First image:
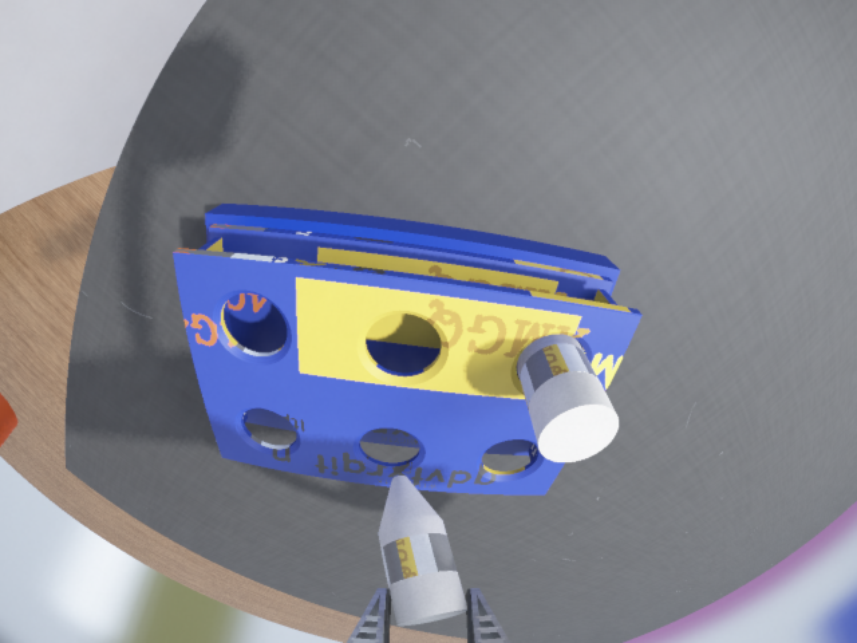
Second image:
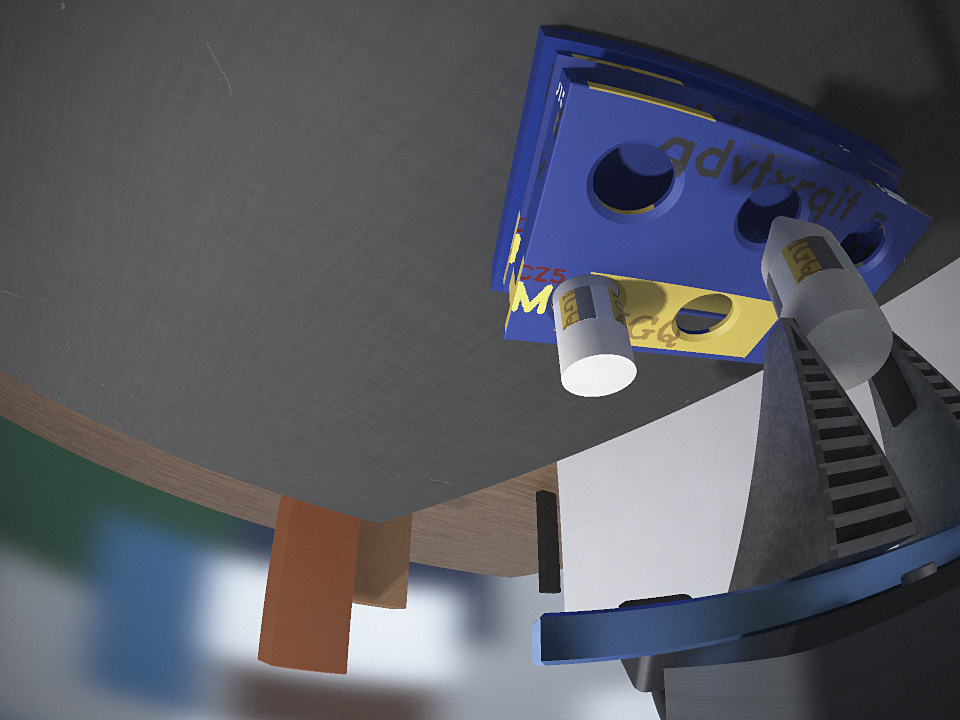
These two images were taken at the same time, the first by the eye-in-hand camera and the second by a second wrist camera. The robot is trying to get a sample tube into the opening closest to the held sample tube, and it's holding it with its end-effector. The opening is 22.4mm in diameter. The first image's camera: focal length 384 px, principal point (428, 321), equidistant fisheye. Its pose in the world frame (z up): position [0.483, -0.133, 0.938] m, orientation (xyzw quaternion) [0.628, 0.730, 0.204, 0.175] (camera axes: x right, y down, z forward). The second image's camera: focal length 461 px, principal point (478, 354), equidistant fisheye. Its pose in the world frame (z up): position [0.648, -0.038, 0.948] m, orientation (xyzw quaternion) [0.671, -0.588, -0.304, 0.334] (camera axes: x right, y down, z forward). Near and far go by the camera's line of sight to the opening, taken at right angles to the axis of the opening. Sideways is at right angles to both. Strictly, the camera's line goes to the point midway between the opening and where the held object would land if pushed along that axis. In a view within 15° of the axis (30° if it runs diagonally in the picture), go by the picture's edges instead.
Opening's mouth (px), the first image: (389, 452)
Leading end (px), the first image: (399, 478)
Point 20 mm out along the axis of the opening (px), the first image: (384, 498)
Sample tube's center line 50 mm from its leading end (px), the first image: (432, 616)
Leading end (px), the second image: (780, 224)
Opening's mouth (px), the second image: (773, 219)
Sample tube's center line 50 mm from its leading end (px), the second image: (844, 351)
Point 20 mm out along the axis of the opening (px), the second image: (802, 266)
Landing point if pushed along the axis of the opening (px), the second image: (767, 205)
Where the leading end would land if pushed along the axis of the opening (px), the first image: (400, 460)
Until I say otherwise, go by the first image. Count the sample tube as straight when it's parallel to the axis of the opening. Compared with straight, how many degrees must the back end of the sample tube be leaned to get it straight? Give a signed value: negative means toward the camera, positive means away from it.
-7.6°
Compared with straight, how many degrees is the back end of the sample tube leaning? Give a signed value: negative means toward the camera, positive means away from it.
+7.6°
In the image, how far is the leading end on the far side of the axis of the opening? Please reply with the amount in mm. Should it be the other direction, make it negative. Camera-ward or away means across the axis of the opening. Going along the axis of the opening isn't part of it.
4
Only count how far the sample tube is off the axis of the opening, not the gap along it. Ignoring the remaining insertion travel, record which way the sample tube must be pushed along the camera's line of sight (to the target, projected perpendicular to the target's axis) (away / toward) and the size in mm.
Toward, 4 mm
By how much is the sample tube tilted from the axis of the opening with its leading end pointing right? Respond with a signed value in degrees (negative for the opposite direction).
-14.0
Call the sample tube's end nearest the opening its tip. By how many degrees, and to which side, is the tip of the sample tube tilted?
14.0° to the left
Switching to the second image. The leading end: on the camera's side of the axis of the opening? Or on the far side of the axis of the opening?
Camera's side
